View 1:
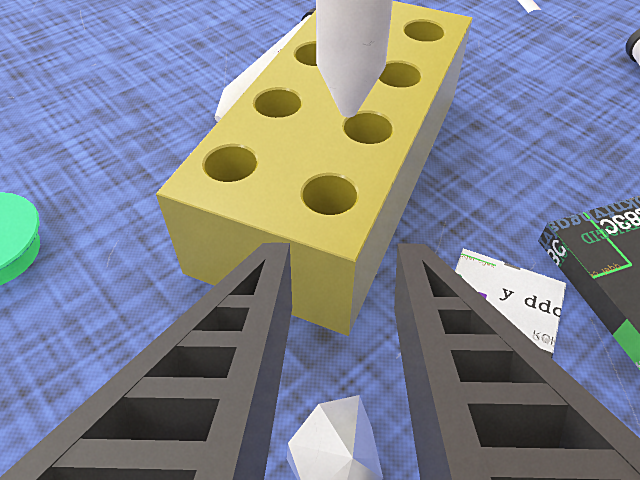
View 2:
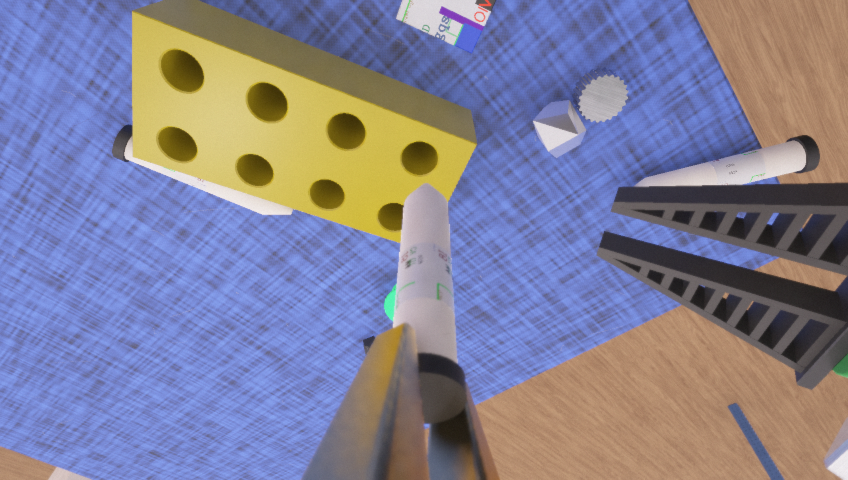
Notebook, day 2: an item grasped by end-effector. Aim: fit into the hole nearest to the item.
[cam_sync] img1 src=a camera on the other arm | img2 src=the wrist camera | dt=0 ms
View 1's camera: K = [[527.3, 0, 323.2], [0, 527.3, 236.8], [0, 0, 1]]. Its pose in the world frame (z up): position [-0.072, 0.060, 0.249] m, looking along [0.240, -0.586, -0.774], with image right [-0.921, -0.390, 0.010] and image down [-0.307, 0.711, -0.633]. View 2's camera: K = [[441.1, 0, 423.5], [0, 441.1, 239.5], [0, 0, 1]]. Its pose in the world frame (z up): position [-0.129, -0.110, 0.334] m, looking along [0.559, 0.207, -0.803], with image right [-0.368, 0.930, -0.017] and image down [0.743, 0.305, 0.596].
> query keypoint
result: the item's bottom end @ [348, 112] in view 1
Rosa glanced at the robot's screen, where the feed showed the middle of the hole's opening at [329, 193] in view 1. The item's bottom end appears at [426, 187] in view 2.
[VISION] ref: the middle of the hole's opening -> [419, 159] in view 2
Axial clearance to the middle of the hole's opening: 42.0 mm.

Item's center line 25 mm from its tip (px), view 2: [425, 215]
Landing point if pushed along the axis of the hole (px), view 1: [343, 201]
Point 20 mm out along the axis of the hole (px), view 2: [418, 175]
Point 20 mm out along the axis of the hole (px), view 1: [330, 154]
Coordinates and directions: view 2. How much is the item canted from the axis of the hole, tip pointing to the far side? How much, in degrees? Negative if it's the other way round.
-0.2
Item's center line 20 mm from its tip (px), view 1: [351, 56]
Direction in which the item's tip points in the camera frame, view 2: [0.01, -0.60, 0.80]
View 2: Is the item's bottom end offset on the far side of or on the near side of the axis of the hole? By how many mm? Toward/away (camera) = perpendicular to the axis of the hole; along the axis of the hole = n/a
5.4 mm to the near side
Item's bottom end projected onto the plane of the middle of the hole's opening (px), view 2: [427, 150]
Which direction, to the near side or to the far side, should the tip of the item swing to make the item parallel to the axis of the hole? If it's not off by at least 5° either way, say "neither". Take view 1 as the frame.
neither
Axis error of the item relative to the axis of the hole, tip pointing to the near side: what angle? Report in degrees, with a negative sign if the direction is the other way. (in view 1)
-0.3
